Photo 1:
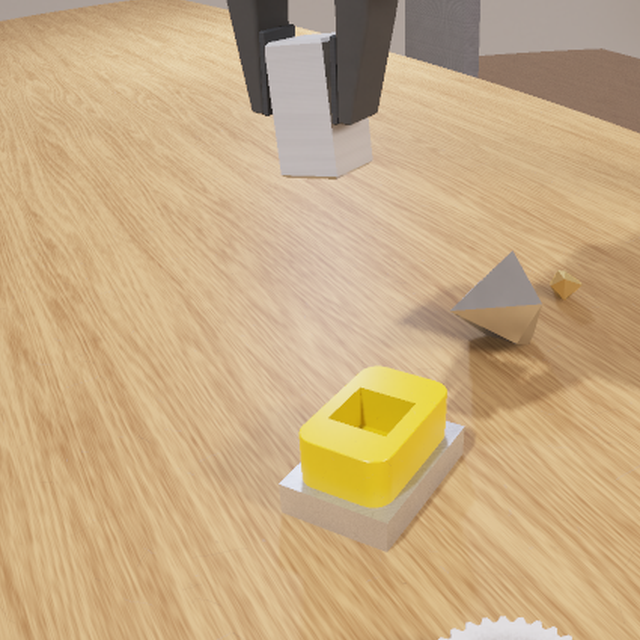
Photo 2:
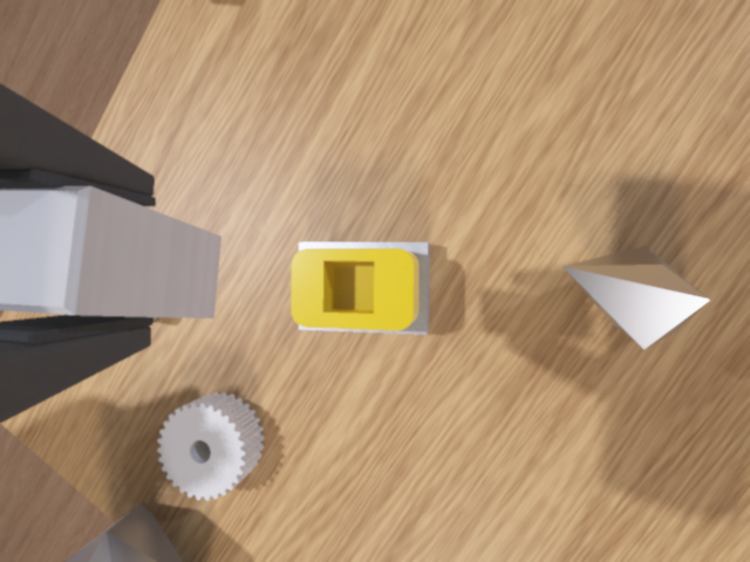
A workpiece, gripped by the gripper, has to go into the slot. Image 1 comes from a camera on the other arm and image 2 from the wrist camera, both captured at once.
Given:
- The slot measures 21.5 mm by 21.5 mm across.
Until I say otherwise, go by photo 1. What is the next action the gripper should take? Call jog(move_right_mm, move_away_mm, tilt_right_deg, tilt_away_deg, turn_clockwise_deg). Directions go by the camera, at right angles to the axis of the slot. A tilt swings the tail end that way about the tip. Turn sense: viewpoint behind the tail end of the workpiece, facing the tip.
jog(11.9, 10.2, 5, -5, -1)
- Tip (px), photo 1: (327, 170)
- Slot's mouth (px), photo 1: (372, 410)
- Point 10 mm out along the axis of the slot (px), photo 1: (372, 385)
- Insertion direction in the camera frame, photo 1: [0.01, 0.86, 0.51]
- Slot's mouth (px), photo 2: (348, 287)
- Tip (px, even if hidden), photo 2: (183, 276)
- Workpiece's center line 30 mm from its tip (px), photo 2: (64, 254)
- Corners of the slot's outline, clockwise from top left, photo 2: (323, 260), (374, 260), (373, 313), (323, 312)
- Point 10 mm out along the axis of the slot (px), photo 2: (341, 287)
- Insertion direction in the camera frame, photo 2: [0.20, -0.02, 0.98]
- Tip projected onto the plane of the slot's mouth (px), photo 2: (313, 274)
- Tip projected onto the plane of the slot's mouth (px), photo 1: (336, 429)
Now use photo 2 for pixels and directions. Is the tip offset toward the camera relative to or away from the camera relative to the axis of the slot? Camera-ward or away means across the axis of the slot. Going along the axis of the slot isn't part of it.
Away
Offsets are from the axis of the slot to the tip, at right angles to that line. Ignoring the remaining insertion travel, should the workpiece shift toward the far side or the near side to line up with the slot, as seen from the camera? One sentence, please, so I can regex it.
It should shift toward the near side.
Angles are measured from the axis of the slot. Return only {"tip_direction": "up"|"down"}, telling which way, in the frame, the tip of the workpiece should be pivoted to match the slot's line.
{"tip_direction": "up"}
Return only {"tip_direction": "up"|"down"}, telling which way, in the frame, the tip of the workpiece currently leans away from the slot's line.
{"tip_direction": "down"}
